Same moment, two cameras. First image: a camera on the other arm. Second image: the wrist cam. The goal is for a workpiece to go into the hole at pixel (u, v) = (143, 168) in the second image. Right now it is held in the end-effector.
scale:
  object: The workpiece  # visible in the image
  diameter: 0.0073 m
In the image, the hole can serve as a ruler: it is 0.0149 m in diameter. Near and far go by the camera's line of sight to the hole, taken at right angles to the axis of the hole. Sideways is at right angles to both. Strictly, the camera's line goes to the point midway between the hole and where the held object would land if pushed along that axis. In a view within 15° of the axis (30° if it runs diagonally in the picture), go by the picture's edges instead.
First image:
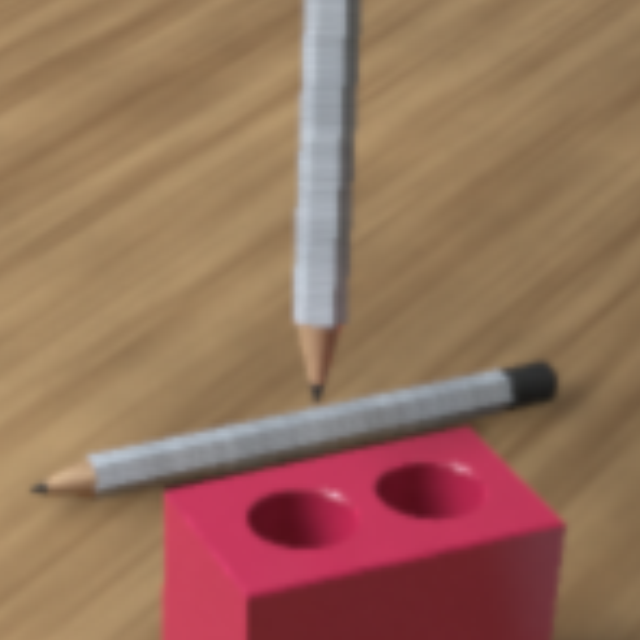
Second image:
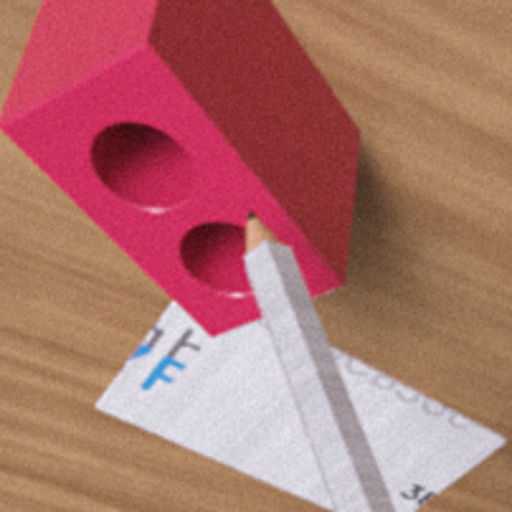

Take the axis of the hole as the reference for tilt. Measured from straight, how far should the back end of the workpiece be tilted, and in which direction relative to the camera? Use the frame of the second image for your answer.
9°, away from the camera
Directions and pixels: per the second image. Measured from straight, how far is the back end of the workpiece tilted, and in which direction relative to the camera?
9°, toward the camera
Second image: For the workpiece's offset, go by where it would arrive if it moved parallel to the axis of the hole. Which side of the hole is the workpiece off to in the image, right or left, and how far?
Right, 15.5 mm
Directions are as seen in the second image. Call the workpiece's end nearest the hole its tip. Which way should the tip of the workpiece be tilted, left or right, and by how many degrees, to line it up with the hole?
Right, 19 degrees
